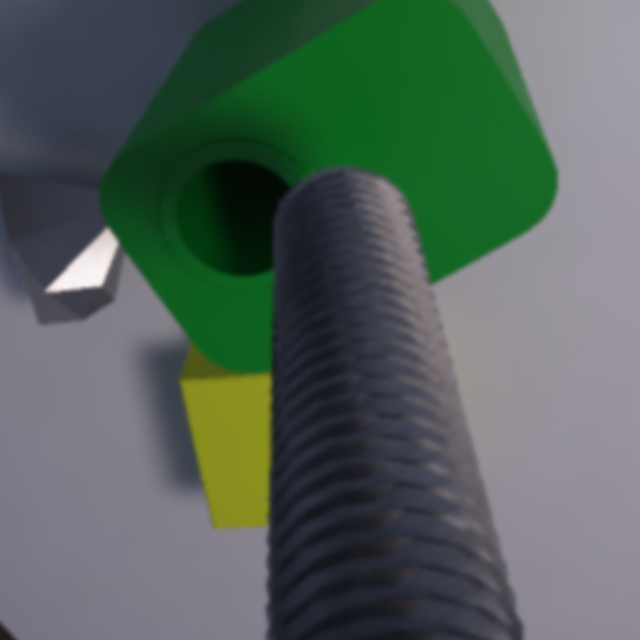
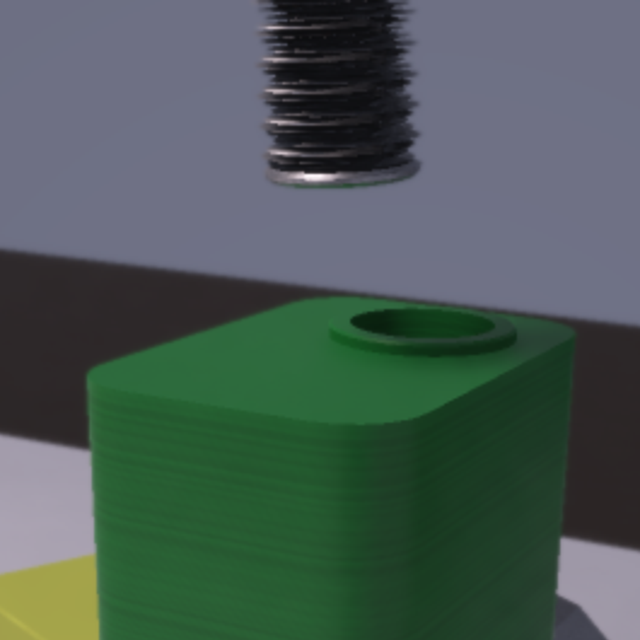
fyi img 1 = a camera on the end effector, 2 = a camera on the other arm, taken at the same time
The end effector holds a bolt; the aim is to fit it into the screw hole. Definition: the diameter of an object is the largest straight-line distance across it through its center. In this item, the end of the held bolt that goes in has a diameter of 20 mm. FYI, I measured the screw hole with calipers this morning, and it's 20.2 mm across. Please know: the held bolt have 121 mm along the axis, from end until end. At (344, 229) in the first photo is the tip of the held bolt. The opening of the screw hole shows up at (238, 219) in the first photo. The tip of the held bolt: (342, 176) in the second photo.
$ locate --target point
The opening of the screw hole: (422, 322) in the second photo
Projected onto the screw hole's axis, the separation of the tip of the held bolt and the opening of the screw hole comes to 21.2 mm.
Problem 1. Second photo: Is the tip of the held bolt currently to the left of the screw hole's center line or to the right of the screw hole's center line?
Left

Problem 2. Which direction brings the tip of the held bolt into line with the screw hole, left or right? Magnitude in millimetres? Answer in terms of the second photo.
11 mm right
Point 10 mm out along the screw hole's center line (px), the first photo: (230, 244)

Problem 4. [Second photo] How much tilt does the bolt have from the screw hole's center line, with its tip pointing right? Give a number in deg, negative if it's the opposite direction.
3.9

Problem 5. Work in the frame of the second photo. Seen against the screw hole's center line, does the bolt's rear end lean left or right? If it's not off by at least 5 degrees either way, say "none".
none

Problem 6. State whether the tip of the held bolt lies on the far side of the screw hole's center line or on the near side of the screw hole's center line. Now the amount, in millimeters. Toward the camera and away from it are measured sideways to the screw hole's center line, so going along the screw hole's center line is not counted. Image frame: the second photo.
16 mm to the near side

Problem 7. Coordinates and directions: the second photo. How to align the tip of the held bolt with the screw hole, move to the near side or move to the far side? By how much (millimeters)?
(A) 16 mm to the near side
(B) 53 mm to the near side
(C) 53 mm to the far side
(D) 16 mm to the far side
D
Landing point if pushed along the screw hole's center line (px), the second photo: (340, 345)
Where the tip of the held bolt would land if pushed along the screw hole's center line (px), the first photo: (350, 175)
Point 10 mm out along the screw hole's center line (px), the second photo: (425, 249)
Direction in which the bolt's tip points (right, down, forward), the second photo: [0.04, 0.91, 0.40]
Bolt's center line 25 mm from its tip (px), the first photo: (353, 310)
